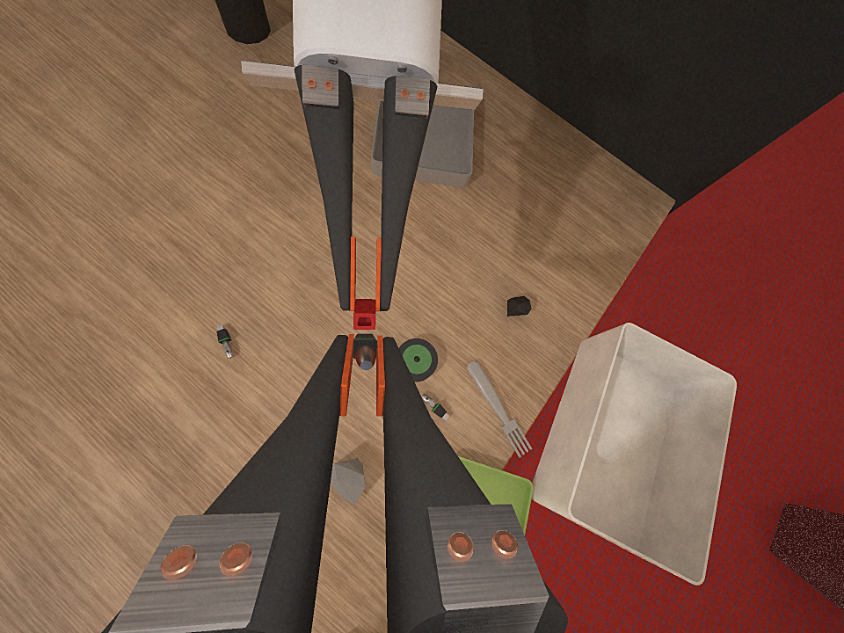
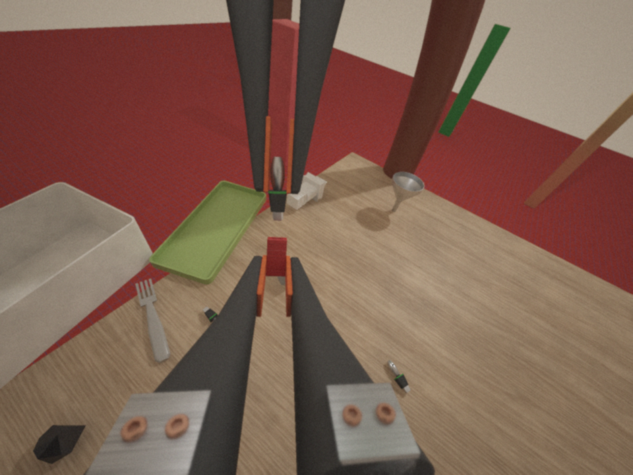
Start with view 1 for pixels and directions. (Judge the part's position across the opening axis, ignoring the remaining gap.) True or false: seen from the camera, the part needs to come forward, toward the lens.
True
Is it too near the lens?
No
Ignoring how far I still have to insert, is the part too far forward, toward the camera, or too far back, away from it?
It's too far back.
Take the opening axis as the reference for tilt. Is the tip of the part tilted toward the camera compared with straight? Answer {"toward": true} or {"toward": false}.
{"toward": false}
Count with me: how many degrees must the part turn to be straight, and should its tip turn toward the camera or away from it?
8.6 degrees, toward the camera.
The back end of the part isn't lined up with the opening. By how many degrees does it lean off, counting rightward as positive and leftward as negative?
+2.3°
